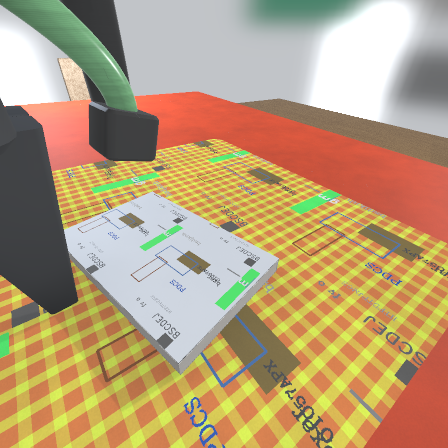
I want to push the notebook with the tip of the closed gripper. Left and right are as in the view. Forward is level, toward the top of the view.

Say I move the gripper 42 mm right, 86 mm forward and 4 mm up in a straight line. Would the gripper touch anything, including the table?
Yes.
